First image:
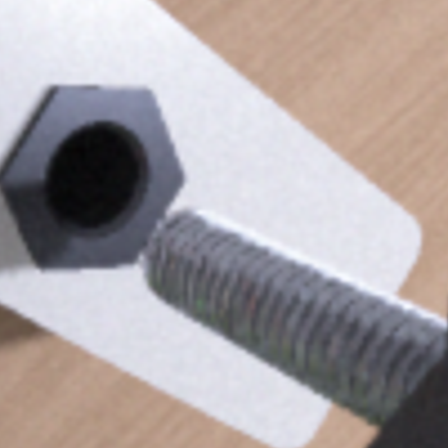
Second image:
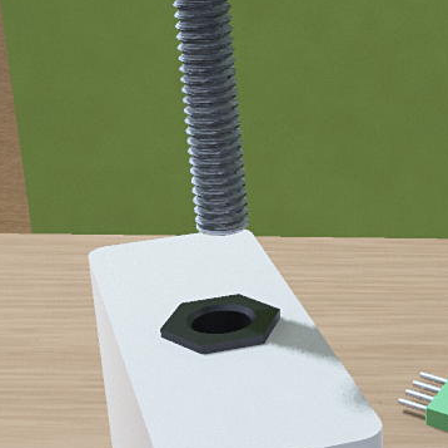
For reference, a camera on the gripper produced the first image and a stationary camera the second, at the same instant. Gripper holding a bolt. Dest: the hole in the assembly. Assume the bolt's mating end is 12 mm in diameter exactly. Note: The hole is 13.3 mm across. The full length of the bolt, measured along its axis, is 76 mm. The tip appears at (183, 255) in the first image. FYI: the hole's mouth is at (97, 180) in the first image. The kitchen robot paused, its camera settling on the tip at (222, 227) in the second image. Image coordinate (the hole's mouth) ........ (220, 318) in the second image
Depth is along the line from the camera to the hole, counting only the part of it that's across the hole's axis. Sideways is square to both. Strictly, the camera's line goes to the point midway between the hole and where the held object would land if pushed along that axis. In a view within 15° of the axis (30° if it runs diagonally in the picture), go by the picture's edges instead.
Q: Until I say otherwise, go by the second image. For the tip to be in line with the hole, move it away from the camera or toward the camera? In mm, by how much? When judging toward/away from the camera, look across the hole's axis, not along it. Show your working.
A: The second image: tip at (222, 227), hole at (220, 318)
The first image: tip at (183, 255), hole at (97, 180)
Let g be the gap along the axis, d the offset away from the second image's camera, and s the offset to the right in the second image
s ≈ 2.1 mm
In the second image it looks 20.0 mm out along the axis: 0.91 g + 0.42 d = 20.0
In the first image it looks 12.9 mm out along the axis: 0.5 g + 0.84 d - 0.24 s = 12.9
Solving: g = 20.1 mm, d = 4.0 mm
Answer: toward, 4.0 mm
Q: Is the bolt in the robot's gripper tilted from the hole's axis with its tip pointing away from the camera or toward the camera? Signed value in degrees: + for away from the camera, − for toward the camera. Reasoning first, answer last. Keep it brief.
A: Tip at (222, 227)
30 mm back along its center line: (210, 94)
If it were straight, that would be at (212, 94)
The difference has a component of 0.1 px away from the camera
At about 1.25 px/mm, that's 0.1 / 1.25 = 0.1 mm
Its rear end leans asin(0.1 / 30) = 0° that way
Answer: 0
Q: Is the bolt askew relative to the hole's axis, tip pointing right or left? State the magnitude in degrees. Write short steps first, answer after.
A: Tip at (222, 227)
30 mm back along its center line: (210, 94)
If it were straight, that would be at (212, 94)
The difference has a component of 1.6 px left
At about 4.77 px/mm, that's 1.6 / 4.77 = 0.3 mm
Its rear end leans asin(0.3 / 30) = 1° that way, so its tip points right
Answer: right, 1°
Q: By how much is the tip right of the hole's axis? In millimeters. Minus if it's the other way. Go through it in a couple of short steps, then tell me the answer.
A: Tip at (222, 227), hole at (220, 318)
Gap along the axis ≈ 20.2 mm
Pushed straight in, it lands at (229, 310)
Its miss has a component of 9.4 px right
Scale that way ≈ 4.48 px/mm
Offset = 9.4 / 4.48 = 2.1 mm
Answer: +2.1
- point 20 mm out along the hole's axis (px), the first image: (173, 220)
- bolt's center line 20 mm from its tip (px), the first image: (281, 307)
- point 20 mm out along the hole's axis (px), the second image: (213, 235)
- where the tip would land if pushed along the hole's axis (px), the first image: (106, 212)
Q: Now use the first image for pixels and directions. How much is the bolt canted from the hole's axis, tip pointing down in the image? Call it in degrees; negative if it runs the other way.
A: +1
